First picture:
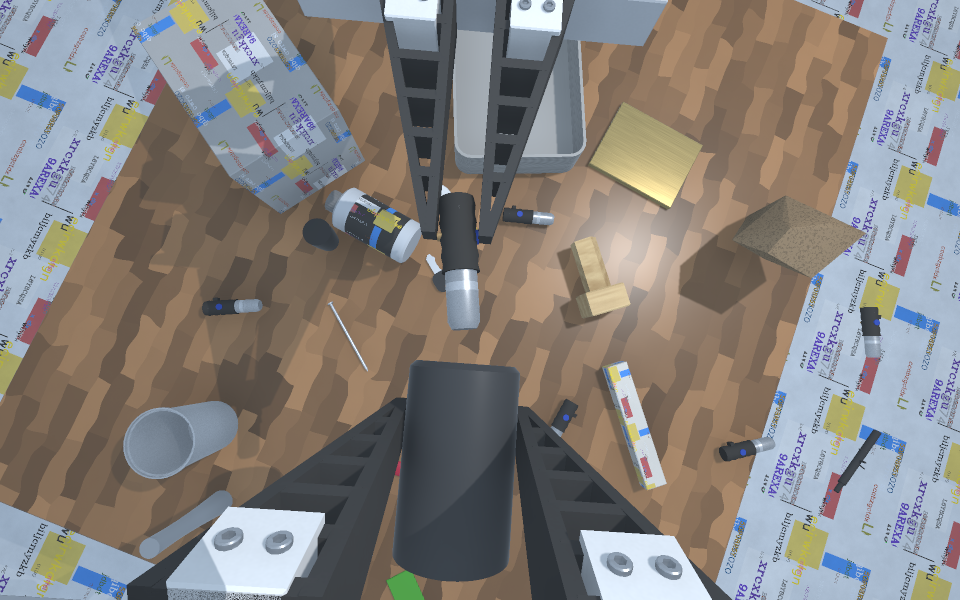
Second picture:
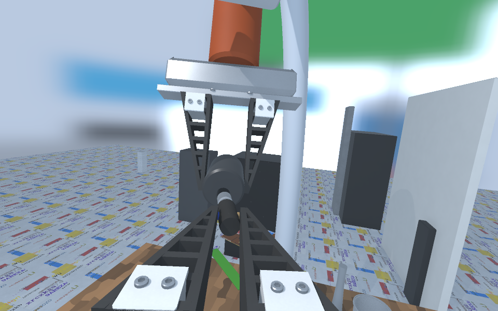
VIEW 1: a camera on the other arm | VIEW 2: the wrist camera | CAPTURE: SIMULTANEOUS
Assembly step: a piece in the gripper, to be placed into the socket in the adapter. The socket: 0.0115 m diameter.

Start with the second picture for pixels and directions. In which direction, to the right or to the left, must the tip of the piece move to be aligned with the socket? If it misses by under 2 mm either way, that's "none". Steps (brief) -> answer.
Tip at (223, 197), socket at (223, 194)
Gap along the axis ≈ 11.2 mm
Pushed straight in, it lands at (224, 191)
Its miss has a component of 1.0 px to the right
Scale that way ≈ 1.21 px/mm
Offset = 1.0 / 1.21 = 0.8 mm
Answer: none
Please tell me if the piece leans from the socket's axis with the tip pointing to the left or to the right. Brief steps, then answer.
Tip at (223, 197)
30 mm back along its center line: (227, 214)
If it were straight, that would be at (221, 214)
The difference has a component of 6.3 px to the right
At about 1.53 px/mm, that's 6.3 / 1.53 = 4.1 mm
Its rear end leans asin(4.1 / 30) = 8° that way, so its tip points to the left
Answer: Left
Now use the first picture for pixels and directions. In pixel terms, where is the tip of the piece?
(464, 329)
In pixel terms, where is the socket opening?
(464, 363)
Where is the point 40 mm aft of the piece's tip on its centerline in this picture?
(457, 213)
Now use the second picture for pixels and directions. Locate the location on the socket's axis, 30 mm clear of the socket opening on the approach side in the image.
(220, 210)
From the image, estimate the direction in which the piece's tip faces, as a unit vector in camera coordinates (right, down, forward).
[-0.19, -0.22, 0.96]
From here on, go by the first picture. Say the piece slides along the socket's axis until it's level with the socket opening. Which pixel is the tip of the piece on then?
(461, 363)
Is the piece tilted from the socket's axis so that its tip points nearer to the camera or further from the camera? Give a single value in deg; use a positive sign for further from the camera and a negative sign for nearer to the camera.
0
